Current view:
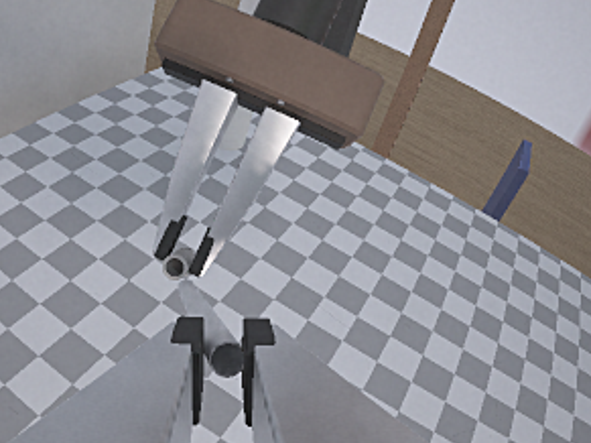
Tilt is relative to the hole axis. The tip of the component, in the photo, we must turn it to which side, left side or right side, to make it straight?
right
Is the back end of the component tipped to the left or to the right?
right
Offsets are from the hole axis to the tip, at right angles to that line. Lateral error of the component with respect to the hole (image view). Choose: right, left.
Right
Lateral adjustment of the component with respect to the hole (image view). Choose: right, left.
Left
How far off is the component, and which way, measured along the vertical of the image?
10.0 mm toward the bottom
